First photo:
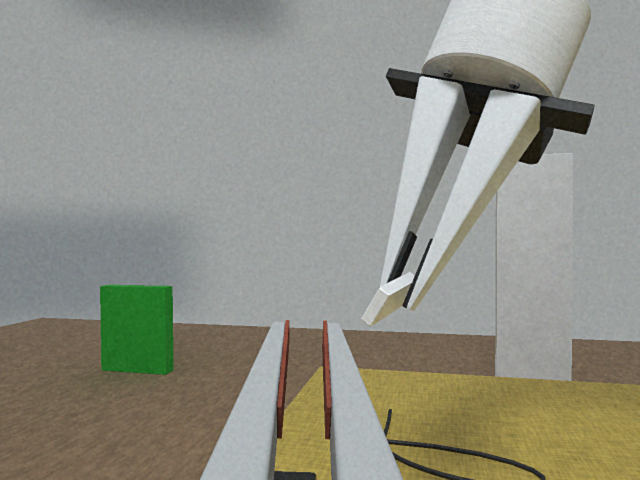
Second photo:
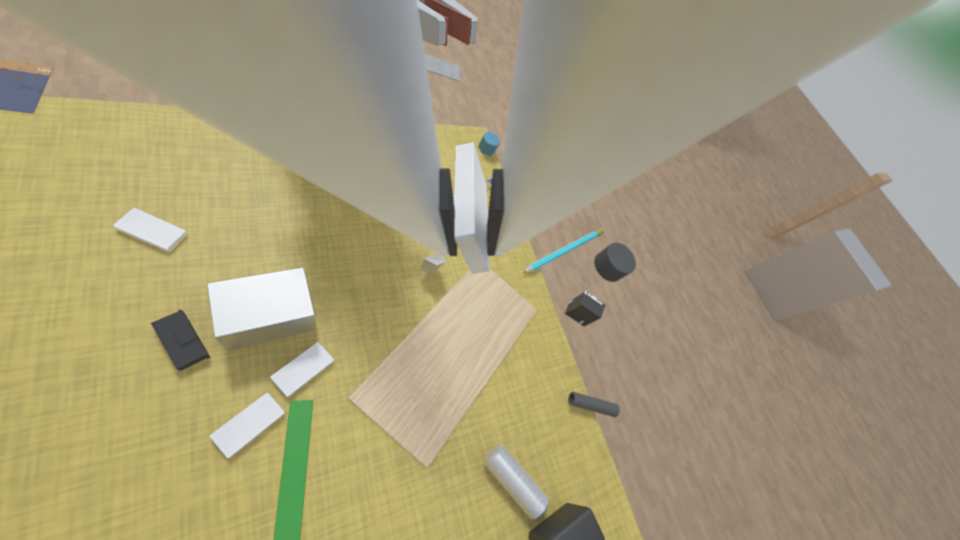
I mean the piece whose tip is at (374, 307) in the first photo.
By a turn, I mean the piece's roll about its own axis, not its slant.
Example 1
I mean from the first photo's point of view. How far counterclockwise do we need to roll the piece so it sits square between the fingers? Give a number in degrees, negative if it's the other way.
14.3
